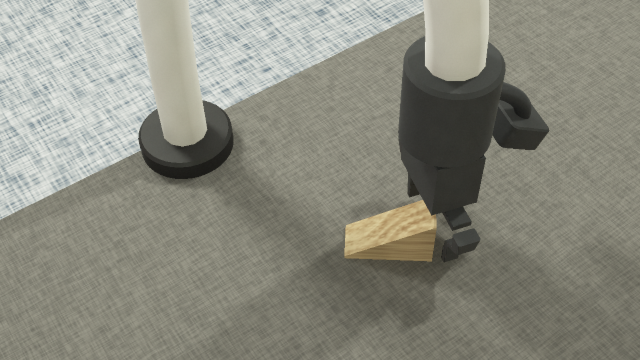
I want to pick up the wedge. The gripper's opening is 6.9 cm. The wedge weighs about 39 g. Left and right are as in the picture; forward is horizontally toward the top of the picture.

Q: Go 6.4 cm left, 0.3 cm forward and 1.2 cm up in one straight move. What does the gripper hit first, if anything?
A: The wedge
